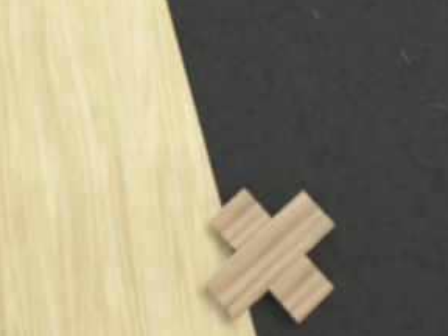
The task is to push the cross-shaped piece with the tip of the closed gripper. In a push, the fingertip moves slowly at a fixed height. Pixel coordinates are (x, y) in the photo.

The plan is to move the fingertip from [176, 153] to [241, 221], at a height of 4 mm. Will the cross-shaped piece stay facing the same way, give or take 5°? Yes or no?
Yes
